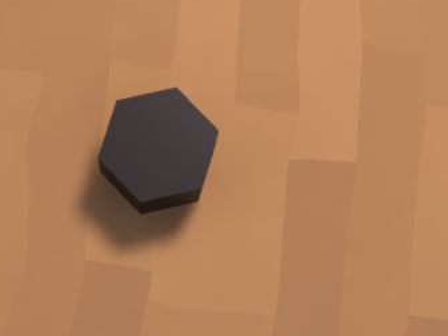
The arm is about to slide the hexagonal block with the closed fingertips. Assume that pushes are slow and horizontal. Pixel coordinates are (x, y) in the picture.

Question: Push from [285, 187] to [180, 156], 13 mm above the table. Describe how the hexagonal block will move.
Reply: It slides along with almost no turn.
